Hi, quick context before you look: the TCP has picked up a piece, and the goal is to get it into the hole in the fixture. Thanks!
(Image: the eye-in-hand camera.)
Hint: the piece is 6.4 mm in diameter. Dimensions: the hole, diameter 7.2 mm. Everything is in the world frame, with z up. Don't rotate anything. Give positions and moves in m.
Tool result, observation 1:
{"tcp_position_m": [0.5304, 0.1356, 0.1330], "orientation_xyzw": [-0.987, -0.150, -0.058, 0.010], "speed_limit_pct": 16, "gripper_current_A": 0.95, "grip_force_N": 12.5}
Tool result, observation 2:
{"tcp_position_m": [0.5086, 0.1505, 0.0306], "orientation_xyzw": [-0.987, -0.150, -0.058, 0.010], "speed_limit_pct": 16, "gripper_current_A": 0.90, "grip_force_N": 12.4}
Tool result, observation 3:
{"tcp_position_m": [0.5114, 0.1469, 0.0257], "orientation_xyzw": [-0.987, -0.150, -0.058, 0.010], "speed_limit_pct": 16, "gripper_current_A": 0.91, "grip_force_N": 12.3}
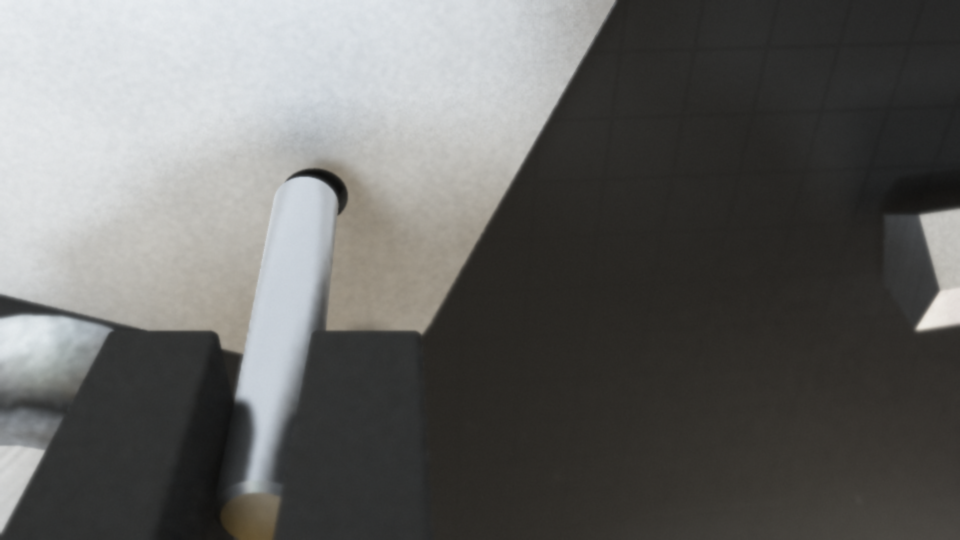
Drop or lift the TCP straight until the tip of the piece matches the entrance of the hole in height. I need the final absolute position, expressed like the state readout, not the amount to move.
[0.5114, 0.1469, 0.0198]
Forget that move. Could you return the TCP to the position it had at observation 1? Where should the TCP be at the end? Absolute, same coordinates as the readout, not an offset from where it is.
[0.5304, 0.1356, 0.1330]
